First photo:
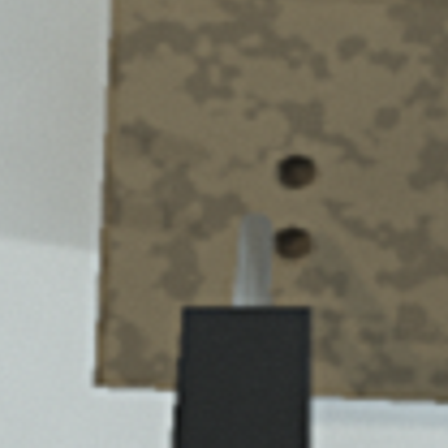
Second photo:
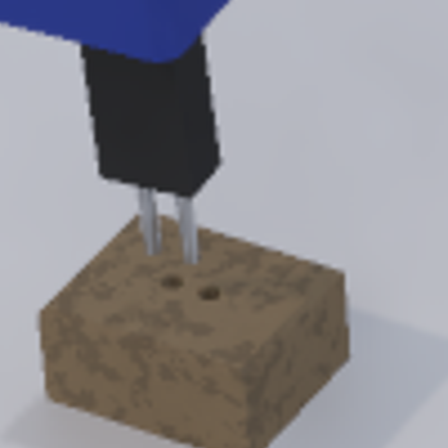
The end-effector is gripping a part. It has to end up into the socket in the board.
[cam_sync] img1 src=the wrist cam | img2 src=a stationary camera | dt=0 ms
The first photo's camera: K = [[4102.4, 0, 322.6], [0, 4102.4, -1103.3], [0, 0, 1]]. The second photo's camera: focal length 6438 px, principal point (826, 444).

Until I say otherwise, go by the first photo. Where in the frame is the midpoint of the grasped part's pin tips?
(256, 264)
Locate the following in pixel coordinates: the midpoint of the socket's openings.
(294, 211)
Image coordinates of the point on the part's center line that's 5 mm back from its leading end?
(249, 374)
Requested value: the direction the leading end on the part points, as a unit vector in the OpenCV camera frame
[0.02, -0.29, 0.96]
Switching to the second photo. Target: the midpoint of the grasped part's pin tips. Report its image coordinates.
(173, 255)
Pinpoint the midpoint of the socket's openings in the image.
(191, 287)
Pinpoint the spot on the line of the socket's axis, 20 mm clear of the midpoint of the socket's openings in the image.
(166, 6)
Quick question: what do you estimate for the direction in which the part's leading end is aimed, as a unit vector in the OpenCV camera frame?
[0.05, 0.78, 0.63]
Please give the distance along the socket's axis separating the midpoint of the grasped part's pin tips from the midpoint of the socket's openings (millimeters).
3.0 mm
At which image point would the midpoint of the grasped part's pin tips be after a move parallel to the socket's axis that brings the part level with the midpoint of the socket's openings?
(176, 295)
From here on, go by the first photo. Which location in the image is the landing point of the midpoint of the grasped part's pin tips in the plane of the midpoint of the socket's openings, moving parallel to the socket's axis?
(258, 201)
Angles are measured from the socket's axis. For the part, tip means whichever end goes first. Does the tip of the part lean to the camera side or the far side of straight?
It leans to the far side, by 2.1°.
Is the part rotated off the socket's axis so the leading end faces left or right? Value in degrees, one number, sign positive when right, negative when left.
1.4
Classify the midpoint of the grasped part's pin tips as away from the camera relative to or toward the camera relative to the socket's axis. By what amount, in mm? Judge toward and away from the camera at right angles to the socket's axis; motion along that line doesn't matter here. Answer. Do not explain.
toward, 0.3 mm
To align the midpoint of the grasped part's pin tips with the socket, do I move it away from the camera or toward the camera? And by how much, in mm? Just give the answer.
away, 0.3 mm
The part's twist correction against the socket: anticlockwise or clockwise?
The twist correction is clockwise.
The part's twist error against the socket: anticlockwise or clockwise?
The twist error is anticlockwise.
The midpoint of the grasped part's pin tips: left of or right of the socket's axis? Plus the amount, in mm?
left, 1.1 mm
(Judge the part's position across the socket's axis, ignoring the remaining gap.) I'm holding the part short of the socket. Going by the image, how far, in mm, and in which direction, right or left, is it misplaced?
1.1 mm, left
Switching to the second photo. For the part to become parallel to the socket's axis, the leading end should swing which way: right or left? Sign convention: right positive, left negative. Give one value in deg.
-2.5
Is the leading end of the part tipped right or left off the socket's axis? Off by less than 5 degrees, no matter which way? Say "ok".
ok
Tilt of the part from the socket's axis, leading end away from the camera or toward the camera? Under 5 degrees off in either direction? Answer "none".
none
